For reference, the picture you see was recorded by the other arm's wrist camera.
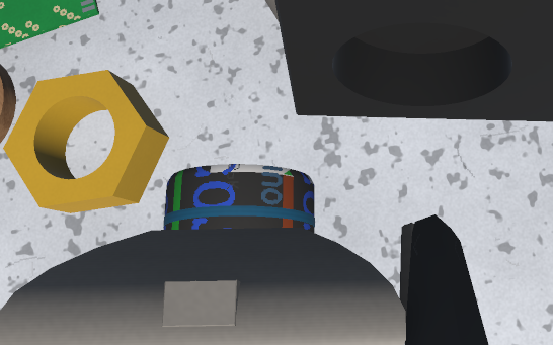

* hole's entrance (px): [421, 68]
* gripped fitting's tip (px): [241, 179]
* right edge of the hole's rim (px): [510, 73]
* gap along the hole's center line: 9.5 mm
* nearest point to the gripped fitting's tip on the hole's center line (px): [421, 137]
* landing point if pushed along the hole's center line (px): [248, 117]
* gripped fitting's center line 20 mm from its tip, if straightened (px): [225, 329]
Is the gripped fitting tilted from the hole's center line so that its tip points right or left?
left
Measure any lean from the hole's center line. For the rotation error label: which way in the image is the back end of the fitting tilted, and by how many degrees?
Right, 3°
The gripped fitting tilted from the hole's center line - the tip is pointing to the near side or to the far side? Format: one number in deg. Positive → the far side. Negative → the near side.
-8
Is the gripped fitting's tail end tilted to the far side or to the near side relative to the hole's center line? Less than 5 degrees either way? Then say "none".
far side
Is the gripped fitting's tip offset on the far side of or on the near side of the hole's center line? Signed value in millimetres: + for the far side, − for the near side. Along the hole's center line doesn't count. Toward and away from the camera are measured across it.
18.2
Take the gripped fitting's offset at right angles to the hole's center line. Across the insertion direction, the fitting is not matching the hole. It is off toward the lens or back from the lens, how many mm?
Back from the lens, 18.2 mm.
